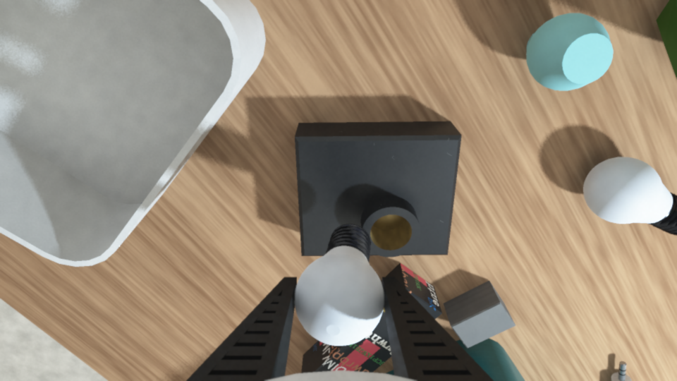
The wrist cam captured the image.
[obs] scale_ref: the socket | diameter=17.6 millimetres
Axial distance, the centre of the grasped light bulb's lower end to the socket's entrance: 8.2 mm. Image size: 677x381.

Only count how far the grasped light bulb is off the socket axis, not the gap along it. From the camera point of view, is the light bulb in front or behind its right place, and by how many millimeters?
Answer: In front, 4 mm
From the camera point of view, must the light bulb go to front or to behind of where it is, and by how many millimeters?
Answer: To behind, 4 mm
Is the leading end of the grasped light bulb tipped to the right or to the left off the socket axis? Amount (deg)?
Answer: Right, 7 degrees
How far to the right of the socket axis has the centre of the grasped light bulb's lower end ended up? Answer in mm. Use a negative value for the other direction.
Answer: -17
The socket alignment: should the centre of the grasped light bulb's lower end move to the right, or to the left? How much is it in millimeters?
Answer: Right, 17 mm
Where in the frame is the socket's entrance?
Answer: (391, 232)
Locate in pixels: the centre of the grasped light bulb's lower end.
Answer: (350, 240)
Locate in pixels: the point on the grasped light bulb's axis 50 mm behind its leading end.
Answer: (333, 329)
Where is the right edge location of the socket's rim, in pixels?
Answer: (411, 230)
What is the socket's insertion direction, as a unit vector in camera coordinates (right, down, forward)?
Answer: [0.00, -0.43, 0.90]
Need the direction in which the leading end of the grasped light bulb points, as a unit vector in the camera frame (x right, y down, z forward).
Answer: [0.13, -0.43, 0.89]
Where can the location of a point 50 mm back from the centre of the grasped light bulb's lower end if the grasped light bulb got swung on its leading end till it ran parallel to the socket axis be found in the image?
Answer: (354, 329)
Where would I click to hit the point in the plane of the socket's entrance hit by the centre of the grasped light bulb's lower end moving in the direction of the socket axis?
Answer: (350, 230)
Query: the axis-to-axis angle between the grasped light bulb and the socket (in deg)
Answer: 7 degrees
